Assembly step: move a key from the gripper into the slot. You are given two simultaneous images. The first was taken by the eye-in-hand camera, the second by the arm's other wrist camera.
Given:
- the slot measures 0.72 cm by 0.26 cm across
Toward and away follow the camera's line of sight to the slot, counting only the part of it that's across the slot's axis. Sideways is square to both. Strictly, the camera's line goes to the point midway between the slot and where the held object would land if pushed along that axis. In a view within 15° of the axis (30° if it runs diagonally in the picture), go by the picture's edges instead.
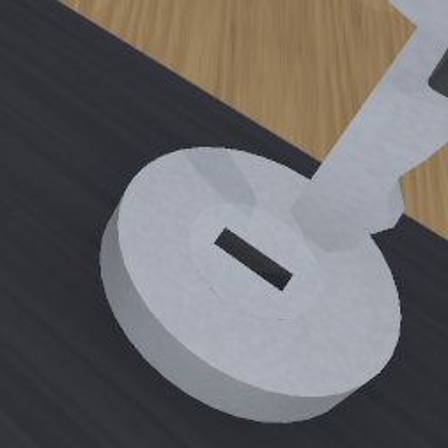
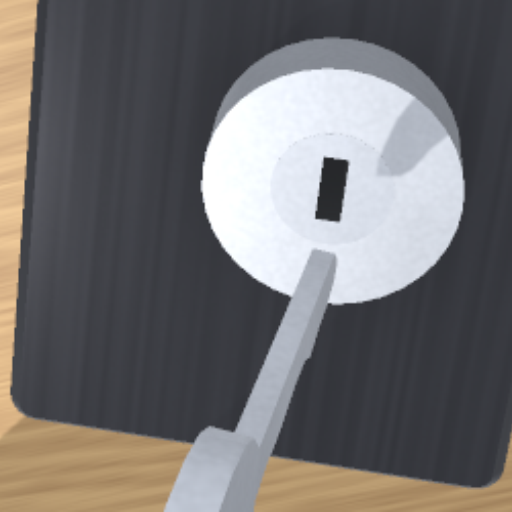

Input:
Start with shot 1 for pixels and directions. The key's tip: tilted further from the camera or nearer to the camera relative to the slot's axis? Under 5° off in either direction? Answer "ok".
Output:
Further

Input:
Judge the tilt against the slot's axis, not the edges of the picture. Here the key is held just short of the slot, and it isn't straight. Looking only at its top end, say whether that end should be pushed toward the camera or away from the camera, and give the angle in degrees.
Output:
Away from the camera, 9°

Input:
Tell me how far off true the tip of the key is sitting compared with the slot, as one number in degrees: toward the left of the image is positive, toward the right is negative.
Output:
-2°

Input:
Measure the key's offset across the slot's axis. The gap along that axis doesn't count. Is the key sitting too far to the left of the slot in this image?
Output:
No

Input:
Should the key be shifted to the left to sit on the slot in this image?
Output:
Yes
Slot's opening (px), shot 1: (252, 258)
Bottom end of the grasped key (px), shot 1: (322, 237)
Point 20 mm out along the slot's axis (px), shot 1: (336, 158)
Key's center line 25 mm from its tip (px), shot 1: (428, 107)
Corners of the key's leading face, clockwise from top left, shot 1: (316, 222), (338, 236), (327, 252), (305, 238)
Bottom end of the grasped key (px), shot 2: (325, 266)
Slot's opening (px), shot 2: (331, 189)
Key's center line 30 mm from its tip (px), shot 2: (246, 466)
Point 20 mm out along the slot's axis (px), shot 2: (321, 304)
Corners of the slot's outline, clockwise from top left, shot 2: (323, 156), (349, 160), (340, 222), (314, 218)
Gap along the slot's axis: 9.2 mm
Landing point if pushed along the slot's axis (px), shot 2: (330, 216)
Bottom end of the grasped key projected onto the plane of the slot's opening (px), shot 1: (283, 278)
